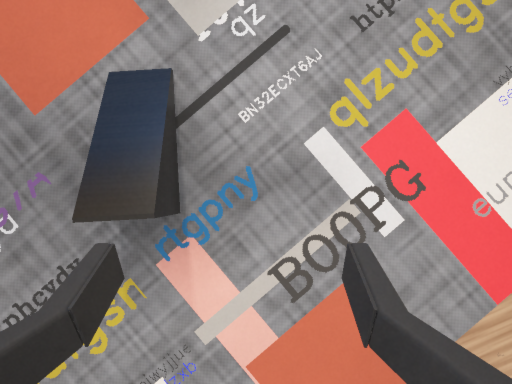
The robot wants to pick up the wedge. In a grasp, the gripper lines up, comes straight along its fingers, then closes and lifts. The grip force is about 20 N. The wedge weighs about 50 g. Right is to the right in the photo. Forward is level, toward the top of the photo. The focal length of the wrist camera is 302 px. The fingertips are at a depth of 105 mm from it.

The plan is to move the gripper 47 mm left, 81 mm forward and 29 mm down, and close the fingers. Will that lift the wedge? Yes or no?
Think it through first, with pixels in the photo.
Open fingertips: [49, 68] and [221, 66]
Their height above the table: 26 mm
Way in: clear.
Between the pads: nothing. They close 12 mm to the side of it.
Answer: No

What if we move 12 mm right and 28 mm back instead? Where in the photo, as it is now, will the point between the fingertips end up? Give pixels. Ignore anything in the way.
[265, 343]

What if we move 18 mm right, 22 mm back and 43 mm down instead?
[277, 288]

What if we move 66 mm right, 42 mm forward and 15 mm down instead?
[400, 148]
